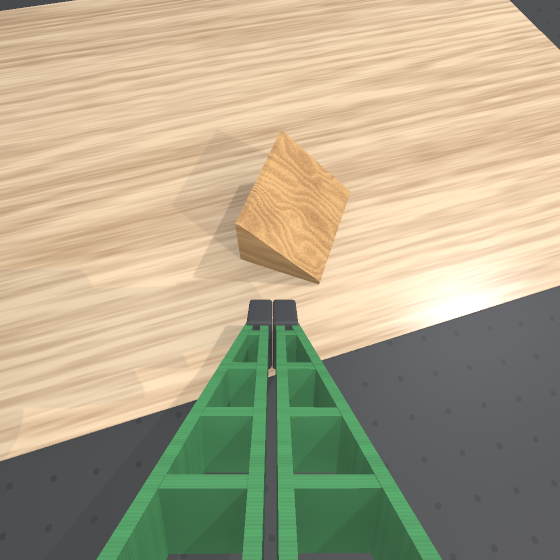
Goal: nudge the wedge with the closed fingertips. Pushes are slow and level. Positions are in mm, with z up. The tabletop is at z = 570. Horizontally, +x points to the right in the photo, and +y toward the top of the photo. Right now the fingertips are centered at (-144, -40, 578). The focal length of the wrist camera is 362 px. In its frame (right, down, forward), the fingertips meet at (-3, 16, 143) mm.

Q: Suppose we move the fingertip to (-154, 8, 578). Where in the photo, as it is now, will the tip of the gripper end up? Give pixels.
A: (251, 218)

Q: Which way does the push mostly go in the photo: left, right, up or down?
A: up

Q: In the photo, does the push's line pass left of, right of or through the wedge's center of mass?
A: Left of it

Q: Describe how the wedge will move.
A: It slides, and turns clockwise by about 20° (seen from above).

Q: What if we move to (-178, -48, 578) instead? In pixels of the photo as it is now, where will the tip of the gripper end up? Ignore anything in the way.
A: (182, 339)
